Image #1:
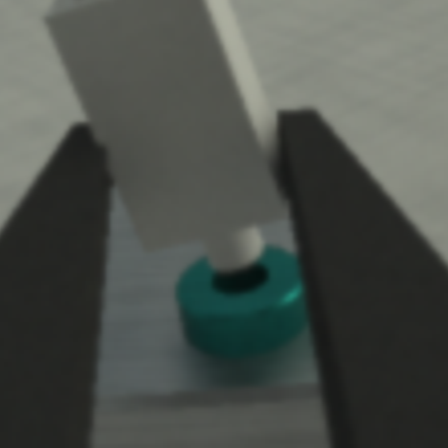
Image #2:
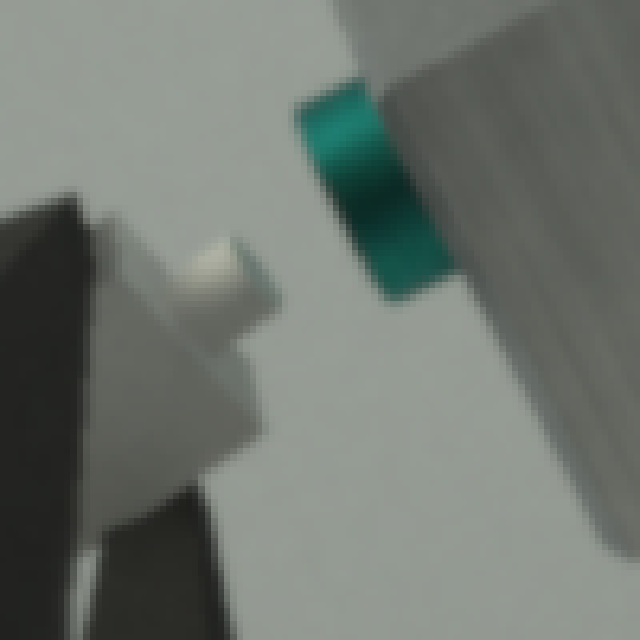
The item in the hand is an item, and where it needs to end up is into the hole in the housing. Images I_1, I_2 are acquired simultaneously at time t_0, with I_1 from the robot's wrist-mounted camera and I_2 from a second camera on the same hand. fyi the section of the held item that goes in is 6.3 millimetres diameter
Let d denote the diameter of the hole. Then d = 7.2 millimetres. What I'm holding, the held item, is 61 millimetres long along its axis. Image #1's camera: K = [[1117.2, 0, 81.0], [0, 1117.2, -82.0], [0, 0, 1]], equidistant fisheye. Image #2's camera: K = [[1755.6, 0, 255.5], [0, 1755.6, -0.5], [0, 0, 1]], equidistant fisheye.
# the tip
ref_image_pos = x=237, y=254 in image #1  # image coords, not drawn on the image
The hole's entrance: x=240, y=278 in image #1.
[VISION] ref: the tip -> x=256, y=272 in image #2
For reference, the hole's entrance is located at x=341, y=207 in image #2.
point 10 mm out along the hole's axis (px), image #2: x=219, y=268
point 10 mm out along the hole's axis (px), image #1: x=227, y=207
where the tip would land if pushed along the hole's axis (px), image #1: x=245, y=303
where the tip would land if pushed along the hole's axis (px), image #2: x=345, y=228
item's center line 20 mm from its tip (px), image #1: x=176, y=104
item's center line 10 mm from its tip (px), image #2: x=144, y=352

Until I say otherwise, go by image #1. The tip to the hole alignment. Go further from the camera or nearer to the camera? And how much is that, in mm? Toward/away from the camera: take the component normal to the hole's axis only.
5.6 mm further
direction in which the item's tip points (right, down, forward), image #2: [0.80, -0.60, -0.10]

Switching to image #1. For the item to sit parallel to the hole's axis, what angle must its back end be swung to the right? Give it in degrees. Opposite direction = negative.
10

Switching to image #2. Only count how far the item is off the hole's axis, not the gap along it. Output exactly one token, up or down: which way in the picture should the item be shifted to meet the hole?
up

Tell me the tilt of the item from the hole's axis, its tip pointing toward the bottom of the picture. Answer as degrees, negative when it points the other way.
-9
